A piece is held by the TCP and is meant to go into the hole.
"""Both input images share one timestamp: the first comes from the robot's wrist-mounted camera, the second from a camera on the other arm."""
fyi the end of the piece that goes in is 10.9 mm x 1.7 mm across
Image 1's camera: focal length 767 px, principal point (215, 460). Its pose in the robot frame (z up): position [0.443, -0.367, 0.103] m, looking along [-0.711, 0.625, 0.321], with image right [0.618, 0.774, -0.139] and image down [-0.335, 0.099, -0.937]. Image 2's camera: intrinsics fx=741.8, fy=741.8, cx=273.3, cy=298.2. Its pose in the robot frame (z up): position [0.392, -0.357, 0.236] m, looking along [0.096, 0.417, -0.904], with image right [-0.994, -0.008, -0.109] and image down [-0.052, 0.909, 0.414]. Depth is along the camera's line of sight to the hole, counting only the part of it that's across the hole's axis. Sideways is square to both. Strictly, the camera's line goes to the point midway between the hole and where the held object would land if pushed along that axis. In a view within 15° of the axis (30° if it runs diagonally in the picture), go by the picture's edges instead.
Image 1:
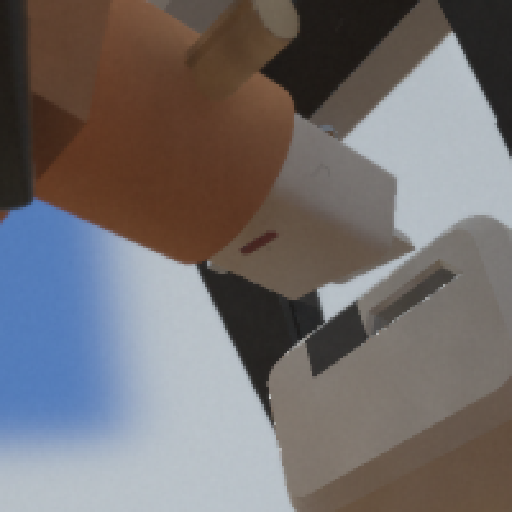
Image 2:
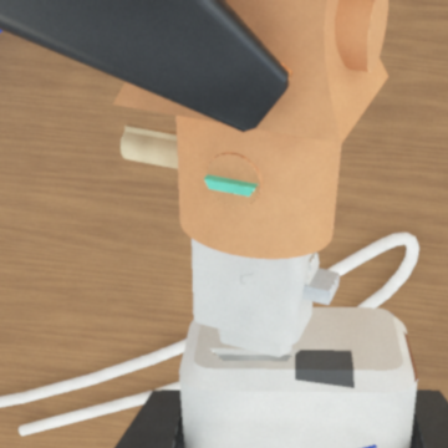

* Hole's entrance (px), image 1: (406, 298)
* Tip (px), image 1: (377, 261)
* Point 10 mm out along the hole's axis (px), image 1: (339, 267)
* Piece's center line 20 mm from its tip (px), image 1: (217, 175)
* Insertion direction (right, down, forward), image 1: [0.78, 0.17, 0.60]
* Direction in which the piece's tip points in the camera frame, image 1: [0.82, 0.24, 0.52]
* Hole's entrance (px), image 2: (254, 354)
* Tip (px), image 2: (252, 346)
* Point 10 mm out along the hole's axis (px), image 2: (253, 294)
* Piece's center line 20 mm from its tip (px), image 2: (255, 220)
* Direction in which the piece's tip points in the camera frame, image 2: [-0.04, 0.82, 0.57]
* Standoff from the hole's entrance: 3.6 mm
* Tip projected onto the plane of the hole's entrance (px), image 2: (252, 367)
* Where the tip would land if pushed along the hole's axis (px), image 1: (399, 272)
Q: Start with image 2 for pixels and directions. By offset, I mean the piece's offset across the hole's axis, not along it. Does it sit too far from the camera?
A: No.
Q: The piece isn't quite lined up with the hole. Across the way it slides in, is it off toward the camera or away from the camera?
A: toward
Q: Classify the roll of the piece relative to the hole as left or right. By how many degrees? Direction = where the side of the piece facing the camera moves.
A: 18 degrees left
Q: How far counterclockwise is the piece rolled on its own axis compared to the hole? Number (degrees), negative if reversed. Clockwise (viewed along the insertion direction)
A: -18
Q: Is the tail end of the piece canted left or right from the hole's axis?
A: Right
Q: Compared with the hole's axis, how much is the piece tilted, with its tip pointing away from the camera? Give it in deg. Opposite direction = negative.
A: 6
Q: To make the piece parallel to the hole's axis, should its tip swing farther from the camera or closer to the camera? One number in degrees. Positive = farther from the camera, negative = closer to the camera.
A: -6
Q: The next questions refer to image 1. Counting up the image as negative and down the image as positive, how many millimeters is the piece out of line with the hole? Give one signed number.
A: -2.1 mm
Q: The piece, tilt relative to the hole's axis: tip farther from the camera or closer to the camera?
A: Closer
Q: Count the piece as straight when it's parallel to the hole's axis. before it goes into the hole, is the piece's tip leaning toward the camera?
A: yes
